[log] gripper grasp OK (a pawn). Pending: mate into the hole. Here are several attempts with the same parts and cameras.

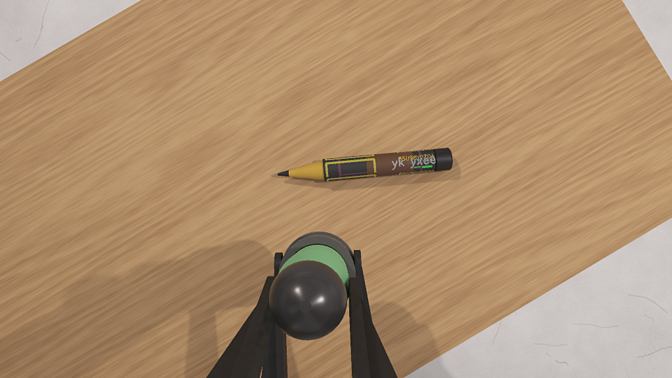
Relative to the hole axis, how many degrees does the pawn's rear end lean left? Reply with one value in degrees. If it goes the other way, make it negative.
0.4

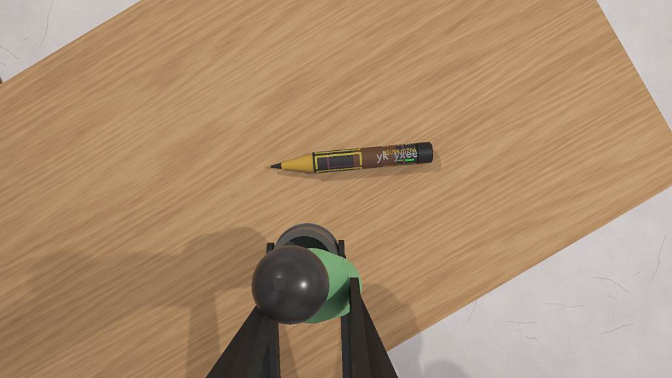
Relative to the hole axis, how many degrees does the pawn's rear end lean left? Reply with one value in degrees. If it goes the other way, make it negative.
10.8

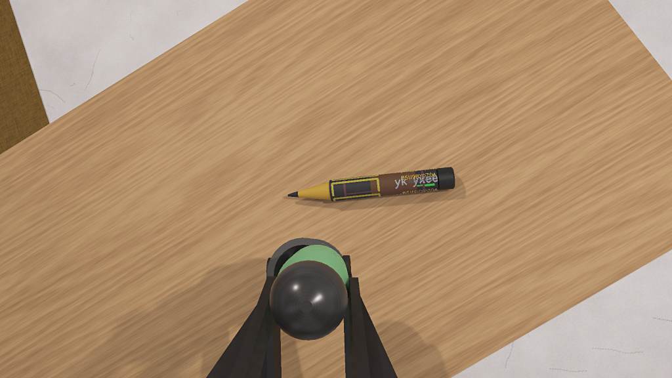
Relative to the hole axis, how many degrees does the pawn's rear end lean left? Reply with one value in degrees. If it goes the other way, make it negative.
-7.5

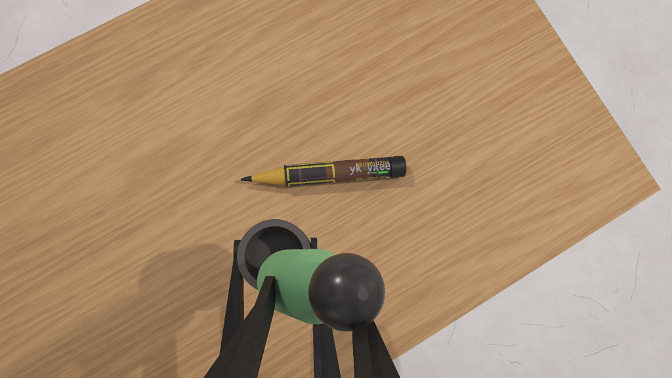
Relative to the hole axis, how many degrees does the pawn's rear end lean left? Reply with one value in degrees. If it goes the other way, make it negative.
-18.9

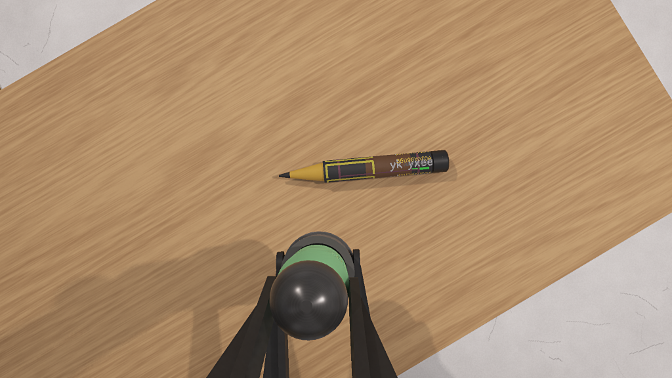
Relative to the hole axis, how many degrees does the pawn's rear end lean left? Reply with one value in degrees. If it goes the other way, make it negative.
0.0

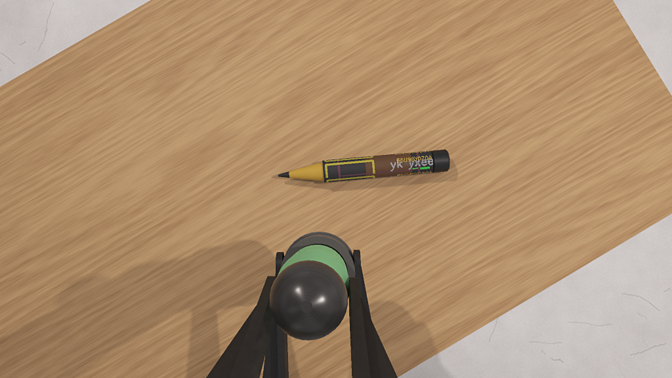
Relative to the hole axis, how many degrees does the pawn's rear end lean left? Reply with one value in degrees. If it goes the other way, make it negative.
0.2

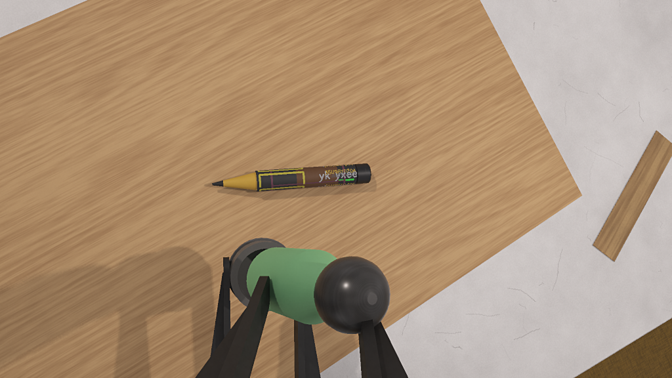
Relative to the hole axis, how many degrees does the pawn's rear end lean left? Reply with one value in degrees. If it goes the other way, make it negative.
-15.2

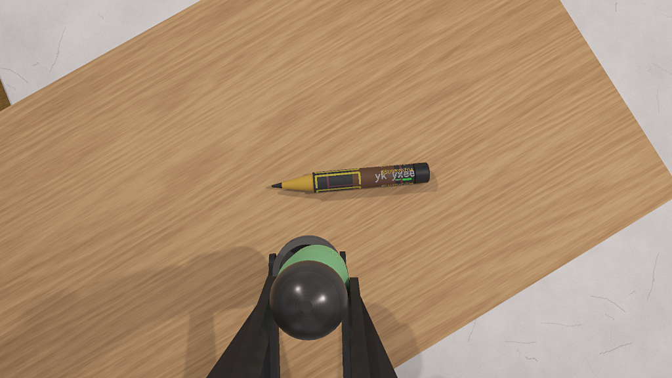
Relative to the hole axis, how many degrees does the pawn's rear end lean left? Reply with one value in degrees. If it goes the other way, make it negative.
0.9
